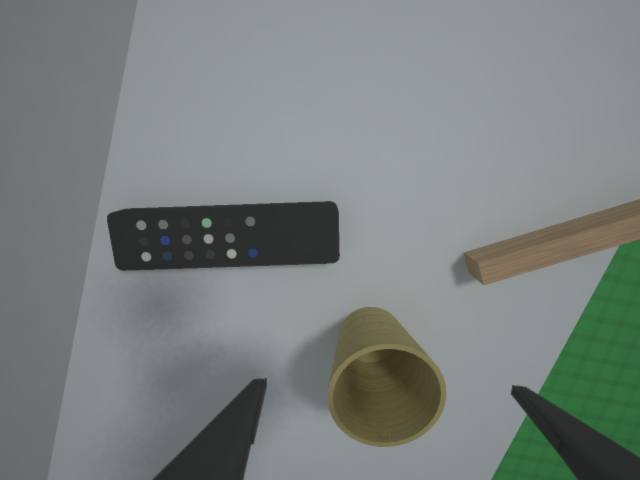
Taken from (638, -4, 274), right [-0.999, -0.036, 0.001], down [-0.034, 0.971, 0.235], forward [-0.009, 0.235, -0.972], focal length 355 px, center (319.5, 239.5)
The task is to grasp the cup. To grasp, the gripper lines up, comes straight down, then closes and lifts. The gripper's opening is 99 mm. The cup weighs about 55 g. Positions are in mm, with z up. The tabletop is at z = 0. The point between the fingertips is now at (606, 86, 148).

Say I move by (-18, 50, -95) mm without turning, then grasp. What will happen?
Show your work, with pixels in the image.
Open fingertips: (311, 360) and (453, 364)
Their height above the table: 53 mm
Way in: clear.
The fingers overlap it by 26 mm from their tips.
Width at the pads: 72 mm
Once gripped, the pads press on it about 10° from head-on.
Weight: about 55 g
Center of mass: (376, 360), 8 mm horizontally from the middle of where it's gripped
The pads can hold that.
Answer: It's held firmly, and lifts cleanly.

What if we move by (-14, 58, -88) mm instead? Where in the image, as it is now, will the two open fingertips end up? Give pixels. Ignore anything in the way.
(305, 376) and (450, 380)

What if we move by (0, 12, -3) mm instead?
(267, 401) and (502, 408)

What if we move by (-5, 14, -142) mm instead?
(298, 286) and (422, 290)

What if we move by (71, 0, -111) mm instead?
(189, 280) and (329, 285)

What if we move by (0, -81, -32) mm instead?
(277, 173) and (502, 180)

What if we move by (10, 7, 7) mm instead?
(238, 406) and (491, 413)

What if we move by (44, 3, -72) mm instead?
(211, 310) and (375, 315)
